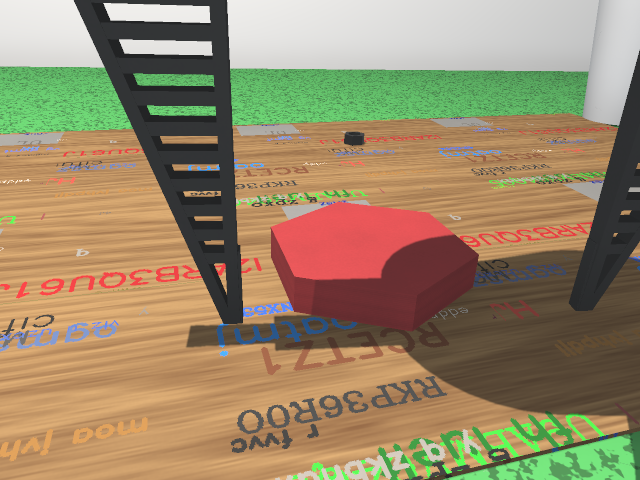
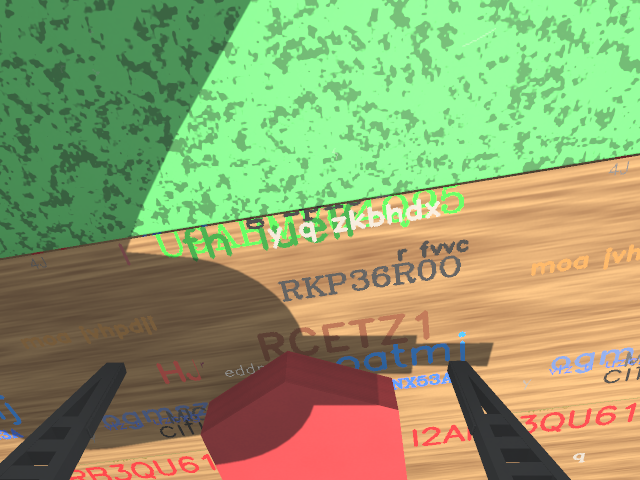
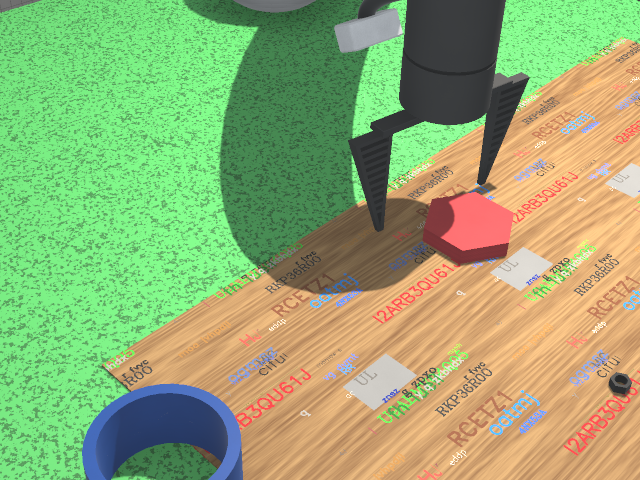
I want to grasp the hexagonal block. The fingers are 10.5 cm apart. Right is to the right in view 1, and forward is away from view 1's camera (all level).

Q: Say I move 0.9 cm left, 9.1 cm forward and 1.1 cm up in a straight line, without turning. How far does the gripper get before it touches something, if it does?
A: All the way
